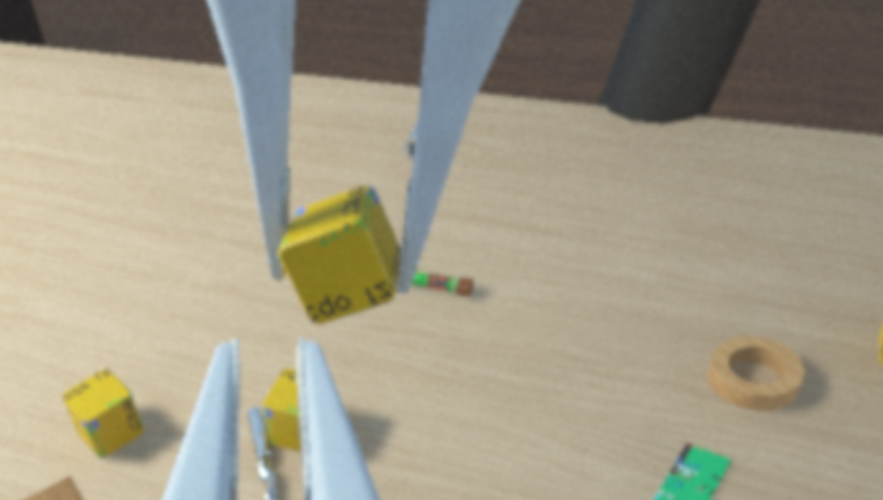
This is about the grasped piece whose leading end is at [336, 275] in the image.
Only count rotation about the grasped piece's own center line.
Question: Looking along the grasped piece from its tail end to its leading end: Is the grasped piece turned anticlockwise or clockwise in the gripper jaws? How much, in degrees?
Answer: Clockwise, 27°

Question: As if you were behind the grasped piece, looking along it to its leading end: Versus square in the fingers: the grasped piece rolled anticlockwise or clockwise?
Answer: Clockwise

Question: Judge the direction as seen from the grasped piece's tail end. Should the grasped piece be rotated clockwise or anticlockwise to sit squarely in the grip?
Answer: Anticlockwise
